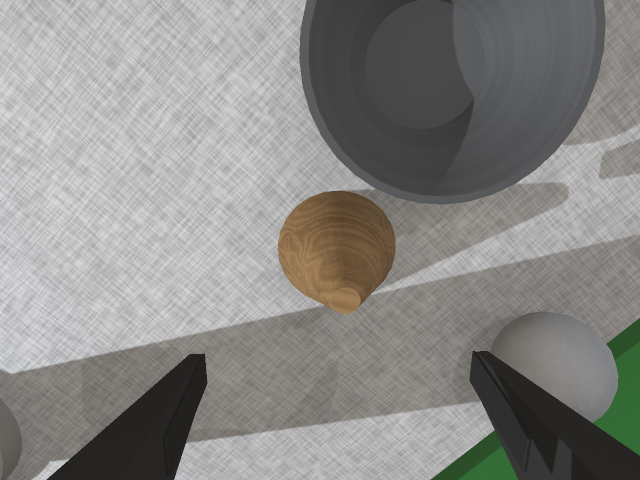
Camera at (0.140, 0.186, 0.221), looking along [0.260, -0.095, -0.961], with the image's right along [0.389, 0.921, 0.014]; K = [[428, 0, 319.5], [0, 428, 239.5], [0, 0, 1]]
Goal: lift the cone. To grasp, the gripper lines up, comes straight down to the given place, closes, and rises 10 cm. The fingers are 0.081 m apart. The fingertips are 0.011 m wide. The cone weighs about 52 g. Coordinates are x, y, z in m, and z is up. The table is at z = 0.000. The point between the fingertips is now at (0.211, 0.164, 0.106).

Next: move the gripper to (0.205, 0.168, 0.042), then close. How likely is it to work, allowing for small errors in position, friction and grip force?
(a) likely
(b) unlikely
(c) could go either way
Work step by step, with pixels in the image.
Open fingertips: (242, 272) and (423, 271)
Their height above the table: 0.042 m
Way in: clear.
The fingers overlap it by 0.026 m from their tips.
Width at the pads: 0.030 m
Once gripped, the pads press on it about 20° from head-on.
Weight: about 52 g
Center of mass: (339, 261), 0.003 m horizontally from the middle of where it's gripped
The pads can hold that.
Answer: a
